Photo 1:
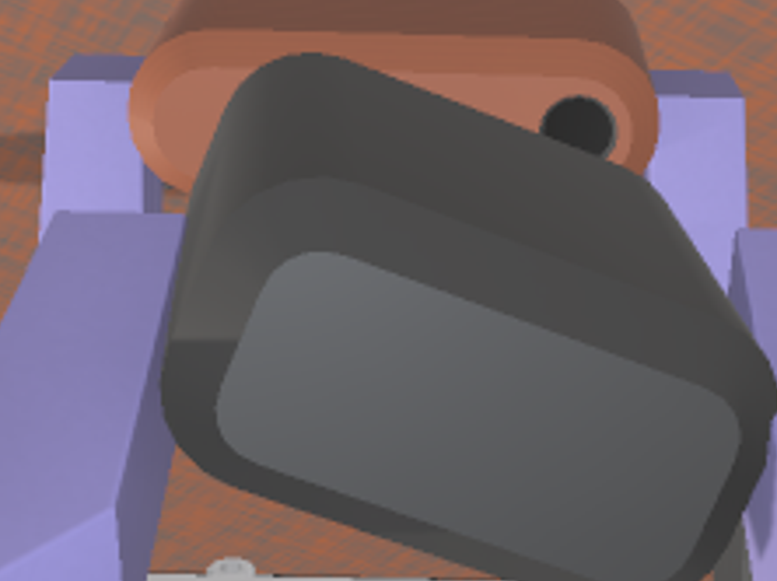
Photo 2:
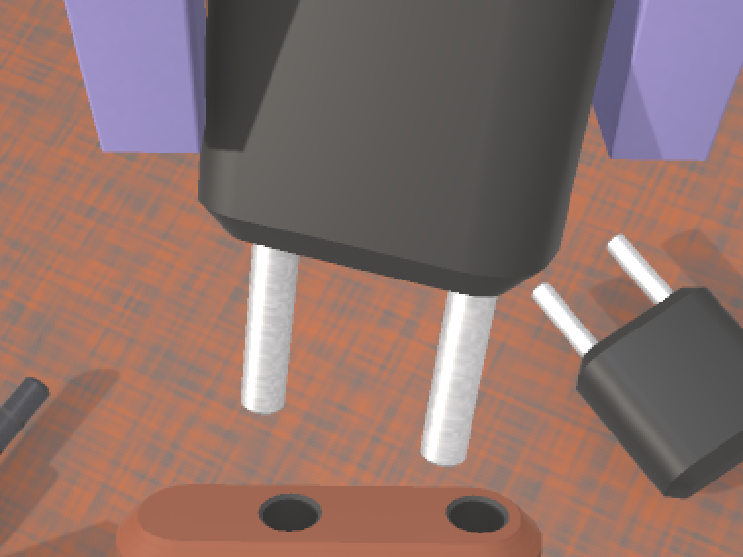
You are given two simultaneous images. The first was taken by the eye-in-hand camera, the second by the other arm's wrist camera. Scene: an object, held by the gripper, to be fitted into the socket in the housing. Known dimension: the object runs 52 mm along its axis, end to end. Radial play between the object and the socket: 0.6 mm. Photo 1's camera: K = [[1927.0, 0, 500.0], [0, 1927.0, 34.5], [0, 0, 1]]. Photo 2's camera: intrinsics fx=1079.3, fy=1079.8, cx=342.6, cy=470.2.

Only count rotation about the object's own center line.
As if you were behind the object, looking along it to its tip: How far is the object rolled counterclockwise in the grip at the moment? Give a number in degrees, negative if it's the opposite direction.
-21
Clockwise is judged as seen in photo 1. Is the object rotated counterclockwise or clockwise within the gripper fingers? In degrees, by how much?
21° clockwise
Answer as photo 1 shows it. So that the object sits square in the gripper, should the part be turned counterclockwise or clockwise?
Counterclockwise
